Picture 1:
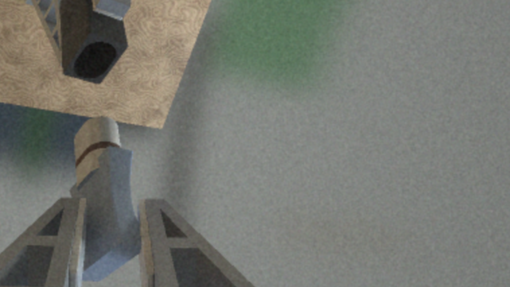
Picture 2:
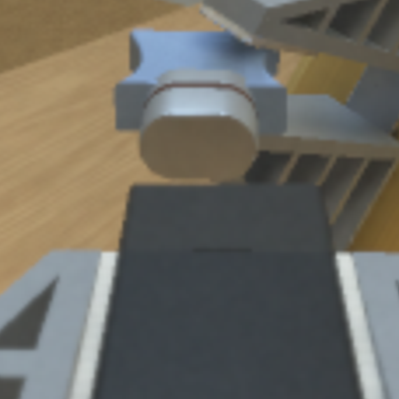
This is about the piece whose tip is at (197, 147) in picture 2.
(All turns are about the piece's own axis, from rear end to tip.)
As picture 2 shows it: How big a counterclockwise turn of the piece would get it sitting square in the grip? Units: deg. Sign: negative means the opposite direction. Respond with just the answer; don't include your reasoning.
-28

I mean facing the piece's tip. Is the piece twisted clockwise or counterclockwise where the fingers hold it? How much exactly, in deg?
counterclockwise, 28°

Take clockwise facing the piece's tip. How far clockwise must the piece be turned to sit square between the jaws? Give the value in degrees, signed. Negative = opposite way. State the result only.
+28

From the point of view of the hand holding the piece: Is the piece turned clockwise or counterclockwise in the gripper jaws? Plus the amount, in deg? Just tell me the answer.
clockwise, 28°
